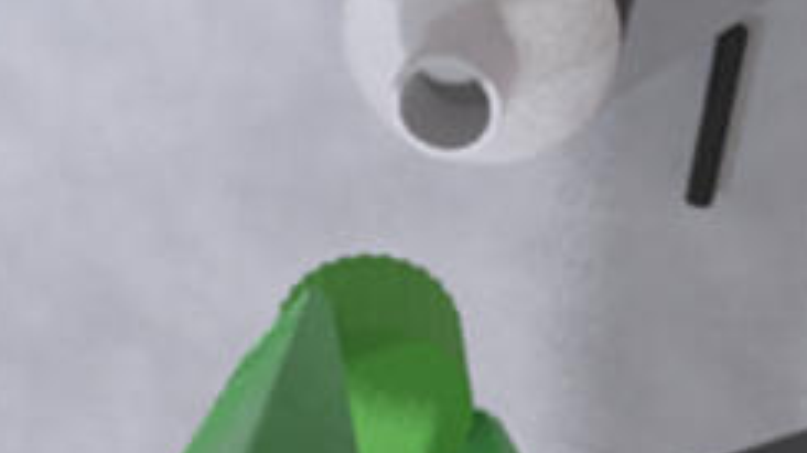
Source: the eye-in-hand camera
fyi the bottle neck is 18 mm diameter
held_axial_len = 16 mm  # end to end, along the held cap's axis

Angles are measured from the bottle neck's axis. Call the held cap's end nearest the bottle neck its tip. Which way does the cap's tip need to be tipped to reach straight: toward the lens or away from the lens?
Toward the lens, by 9°.
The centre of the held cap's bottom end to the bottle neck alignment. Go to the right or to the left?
left
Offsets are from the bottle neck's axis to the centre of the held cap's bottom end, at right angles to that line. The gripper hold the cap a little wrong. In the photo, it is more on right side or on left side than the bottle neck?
Right side
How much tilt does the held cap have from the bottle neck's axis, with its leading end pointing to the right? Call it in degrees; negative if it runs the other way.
-14
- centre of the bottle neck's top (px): (444, 108)
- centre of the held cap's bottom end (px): (368, 334)
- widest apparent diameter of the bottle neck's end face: 116 px
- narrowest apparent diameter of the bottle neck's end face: 101 px
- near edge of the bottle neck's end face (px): (465, 60)
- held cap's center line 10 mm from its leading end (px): (370, 381)
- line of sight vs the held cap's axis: 33°
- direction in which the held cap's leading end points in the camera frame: [0.00, -0.46, 0.89]
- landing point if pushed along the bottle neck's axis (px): (460, 124)
